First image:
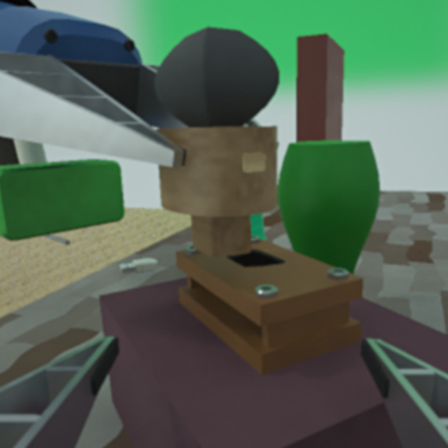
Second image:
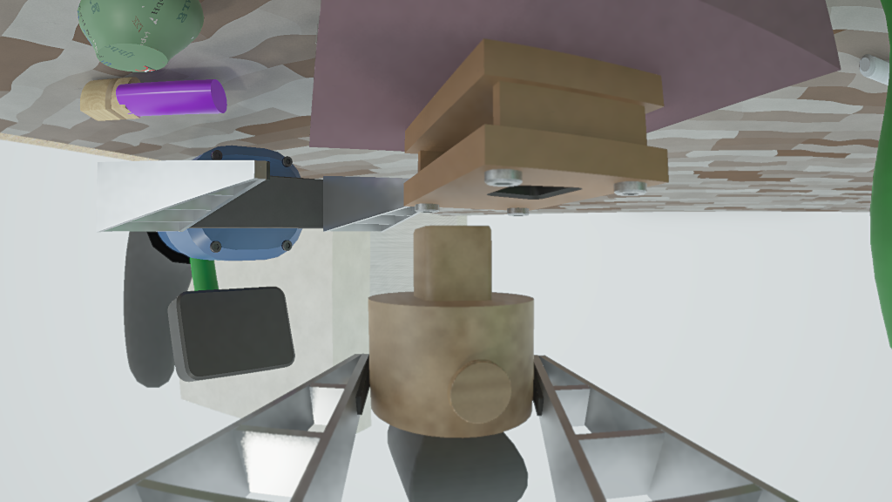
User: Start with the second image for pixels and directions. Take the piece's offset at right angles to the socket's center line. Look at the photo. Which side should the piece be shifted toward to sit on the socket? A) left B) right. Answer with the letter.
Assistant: B
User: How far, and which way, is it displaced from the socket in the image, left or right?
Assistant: 18 mm left
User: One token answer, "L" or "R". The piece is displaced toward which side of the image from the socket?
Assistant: L
